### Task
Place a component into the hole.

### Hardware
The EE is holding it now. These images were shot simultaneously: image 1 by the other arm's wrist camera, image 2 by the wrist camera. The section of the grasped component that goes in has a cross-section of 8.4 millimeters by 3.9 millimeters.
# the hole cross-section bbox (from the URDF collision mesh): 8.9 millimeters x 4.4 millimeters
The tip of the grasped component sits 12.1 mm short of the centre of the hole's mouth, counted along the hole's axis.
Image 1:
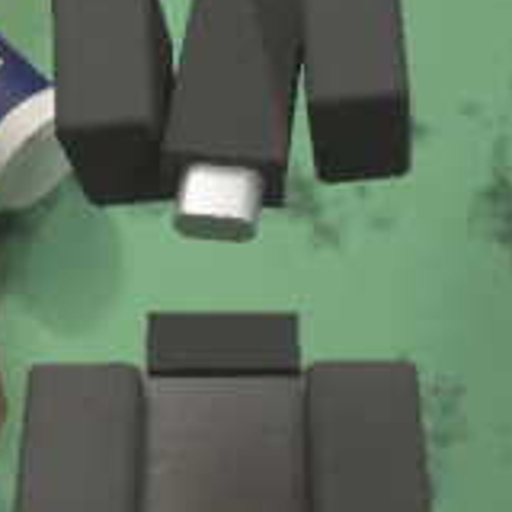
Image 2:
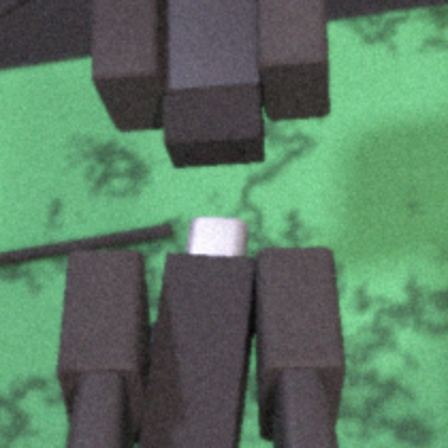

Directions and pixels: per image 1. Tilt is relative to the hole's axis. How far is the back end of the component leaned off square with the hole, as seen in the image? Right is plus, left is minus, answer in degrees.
7°
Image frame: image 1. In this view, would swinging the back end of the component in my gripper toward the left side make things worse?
No
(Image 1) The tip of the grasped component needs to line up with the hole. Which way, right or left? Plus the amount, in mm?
right, 1.0 mm
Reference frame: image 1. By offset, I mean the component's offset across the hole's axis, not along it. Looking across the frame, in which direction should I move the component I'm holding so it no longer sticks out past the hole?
To the right.
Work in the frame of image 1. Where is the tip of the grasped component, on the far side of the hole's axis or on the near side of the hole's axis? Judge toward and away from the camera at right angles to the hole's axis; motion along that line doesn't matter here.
near side
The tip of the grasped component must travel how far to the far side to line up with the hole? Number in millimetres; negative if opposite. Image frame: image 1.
3.3
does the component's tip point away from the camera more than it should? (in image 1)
yes
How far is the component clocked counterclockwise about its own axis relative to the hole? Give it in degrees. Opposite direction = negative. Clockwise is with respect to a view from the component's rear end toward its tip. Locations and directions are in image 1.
1
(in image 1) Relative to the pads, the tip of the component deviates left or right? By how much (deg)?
left, 8°
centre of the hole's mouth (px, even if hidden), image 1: [223, 343]
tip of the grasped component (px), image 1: [214, 227]
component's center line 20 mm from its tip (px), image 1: [238, 82]
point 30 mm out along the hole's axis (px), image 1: [223, 135]
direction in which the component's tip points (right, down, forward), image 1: [-0.12, 0.84, -0.53]
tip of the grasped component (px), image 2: [219, 224]
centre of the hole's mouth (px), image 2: [215, 153]
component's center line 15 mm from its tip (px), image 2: [206, 324]
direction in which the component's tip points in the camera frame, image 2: [0.13, -0.94, 0.32]
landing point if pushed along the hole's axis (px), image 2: [218, 143]
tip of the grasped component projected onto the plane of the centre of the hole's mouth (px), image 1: [213, 318]
